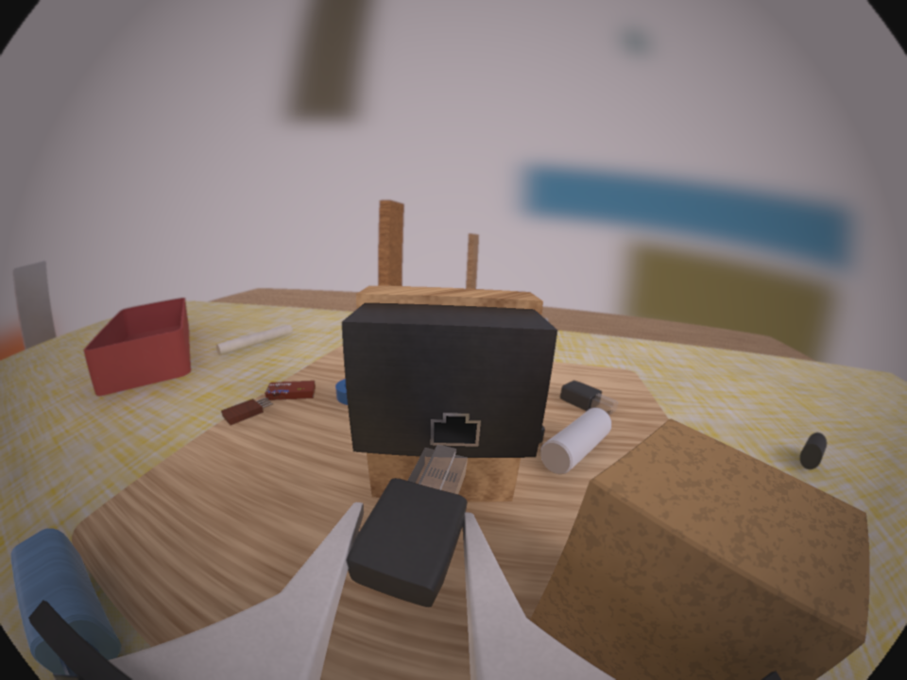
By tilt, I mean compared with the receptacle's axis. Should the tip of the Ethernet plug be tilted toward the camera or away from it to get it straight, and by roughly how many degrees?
Away from the camera, 4°

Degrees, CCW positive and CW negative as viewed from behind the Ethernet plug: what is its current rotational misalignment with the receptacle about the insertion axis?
-3°

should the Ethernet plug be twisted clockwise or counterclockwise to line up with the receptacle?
counterclockwise

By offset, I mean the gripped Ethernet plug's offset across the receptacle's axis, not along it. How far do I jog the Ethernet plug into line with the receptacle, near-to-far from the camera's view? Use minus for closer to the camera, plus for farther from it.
-4.5 mm

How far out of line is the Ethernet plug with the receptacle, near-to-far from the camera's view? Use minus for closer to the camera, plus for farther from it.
+4.5 mm

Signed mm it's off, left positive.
2.7 mm

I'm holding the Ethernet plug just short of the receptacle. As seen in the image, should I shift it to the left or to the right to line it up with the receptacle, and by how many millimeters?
To the right, 2.7 mm

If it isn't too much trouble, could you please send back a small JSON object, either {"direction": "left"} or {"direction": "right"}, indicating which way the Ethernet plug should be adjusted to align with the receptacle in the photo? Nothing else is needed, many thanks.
{"direction": "right"}

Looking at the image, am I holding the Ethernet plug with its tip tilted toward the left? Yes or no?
No

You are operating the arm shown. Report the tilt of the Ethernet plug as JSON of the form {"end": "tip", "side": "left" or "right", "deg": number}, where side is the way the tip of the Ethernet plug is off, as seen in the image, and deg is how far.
{"end": "tip", "side": "right", "deg": 16}

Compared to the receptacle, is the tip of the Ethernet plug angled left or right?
Right.
